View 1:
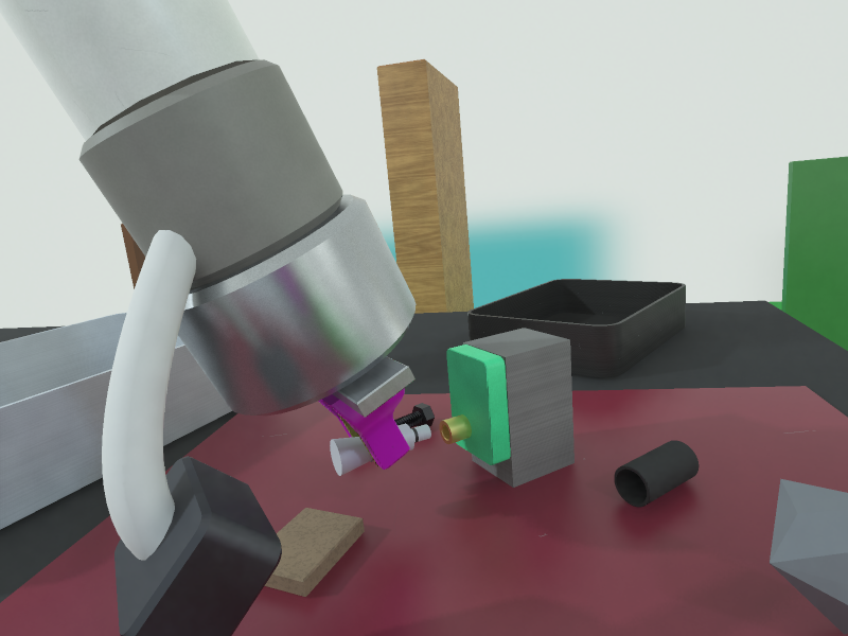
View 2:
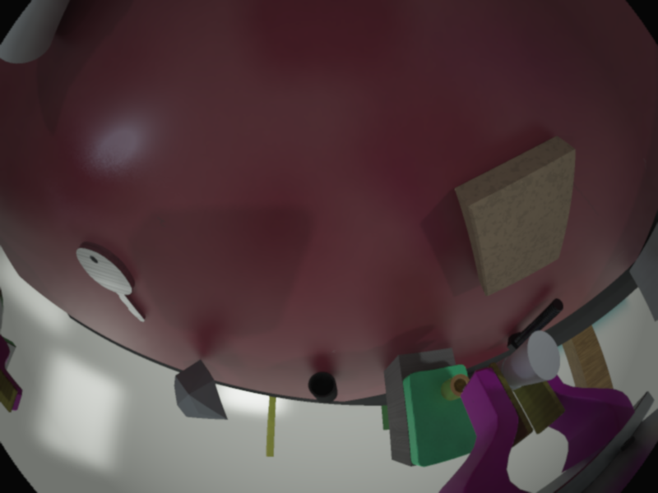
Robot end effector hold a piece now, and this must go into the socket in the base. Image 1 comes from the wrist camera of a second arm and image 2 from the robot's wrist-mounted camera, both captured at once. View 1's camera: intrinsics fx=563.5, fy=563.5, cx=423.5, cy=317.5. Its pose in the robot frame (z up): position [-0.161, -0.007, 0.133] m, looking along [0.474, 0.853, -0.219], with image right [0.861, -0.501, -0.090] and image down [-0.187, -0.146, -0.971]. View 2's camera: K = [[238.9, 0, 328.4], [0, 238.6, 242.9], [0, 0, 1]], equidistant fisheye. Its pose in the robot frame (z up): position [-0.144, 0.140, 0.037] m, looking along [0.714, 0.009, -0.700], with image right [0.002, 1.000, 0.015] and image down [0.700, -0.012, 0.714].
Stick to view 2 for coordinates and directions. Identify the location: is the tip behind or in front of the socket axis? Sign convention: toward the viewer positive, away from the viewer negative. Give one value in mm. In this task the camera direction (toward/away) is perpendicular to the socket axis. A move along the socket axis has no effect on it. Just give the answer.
4
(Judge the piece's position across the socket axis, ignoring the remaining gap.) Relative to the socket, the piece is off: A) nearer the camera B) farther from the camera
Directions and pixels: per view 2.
A
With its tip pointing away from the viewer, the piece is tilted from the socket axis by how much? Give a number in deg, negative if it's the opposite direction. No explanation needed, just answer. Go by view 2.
-3
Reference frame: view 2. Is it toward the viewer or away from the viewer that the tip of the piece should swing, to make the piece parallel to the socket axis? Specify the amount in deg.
Away, 3°
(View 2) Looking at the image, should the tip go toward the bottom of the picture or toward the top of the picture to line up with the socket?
Up
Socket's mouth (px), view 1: (445, 432)
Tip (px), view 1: (428, 431)
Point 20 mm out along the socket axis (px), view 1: (406, 445)
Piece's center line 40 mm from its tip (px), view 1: (341, 456)
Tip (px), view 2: (468, 392)
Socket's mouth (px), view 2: (460, 385)
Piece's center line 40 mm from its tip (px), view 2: (539, 357)
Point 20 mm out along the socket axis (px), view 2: (484, 373)
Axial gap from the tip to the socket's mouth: 11 mm
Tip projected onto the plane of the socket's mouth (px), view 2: (456, 396)
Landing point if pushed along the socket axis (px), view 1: (448, 424)
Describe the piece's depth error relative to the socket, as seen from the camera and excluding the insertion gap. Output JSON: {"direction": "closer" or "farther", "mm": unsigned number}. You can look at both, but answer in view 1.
{"direction": "closer", "mm": 5}
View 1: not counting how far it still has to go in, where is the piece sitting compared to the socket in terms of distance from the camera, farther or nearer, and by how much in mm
nearer, 5 mm
